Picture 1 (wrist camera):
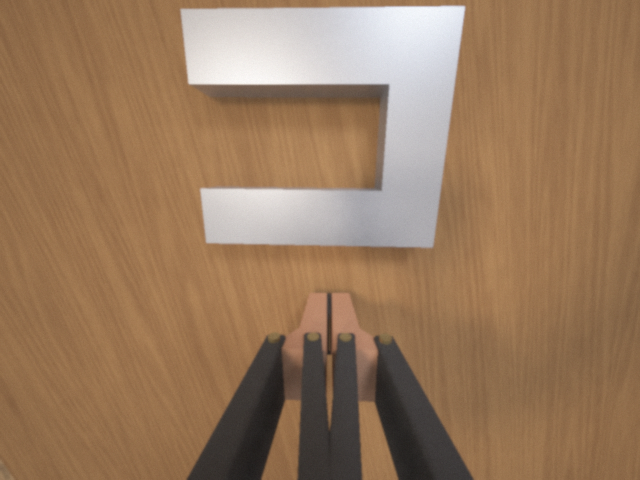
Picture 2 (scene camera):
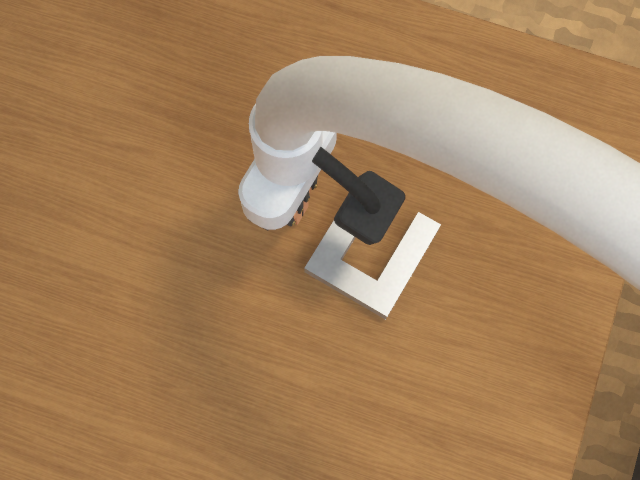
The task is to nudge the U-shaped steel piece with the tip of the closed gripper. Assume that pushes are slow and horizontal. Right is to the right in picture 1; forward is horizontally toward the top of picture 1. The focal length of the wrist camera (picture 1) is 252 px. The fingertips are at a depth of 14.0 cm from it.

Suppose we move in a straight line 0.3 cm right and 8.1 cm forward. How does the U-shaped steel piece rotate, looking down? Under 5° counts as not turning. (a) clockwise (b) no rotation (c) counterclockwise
b

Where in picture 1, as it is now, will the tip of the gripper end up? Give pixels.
(337, 160)

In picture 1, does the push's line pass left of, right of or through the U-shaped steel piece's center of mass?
Through it

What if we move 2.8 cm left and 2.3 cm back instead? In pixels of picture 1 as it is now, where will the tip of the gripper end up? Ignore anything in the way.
(281, 347)

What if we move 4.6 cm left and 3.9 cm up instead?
(217, 361)
